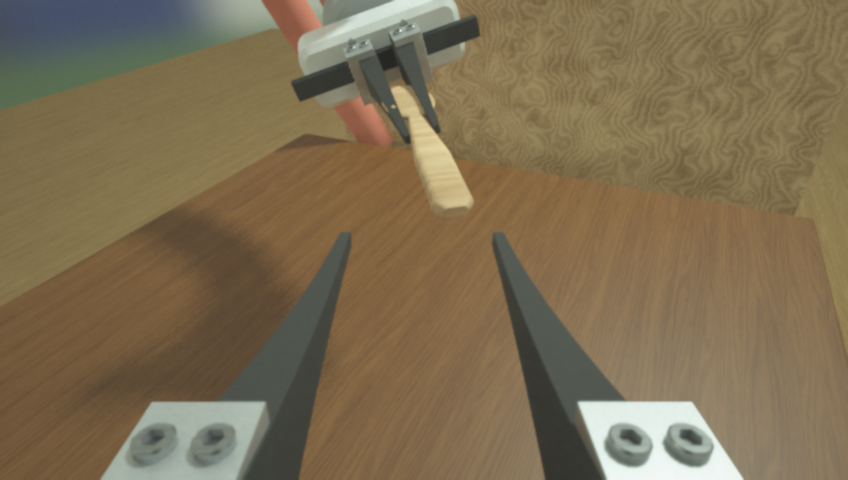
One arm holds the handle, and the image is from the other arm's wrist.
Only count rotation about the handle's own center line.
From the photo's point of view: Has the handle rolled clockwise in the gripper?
Yes
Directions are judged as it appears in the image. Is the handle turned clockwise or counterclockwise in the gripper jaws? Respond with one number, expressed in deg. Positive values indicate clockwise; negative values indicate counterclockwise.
+13.6
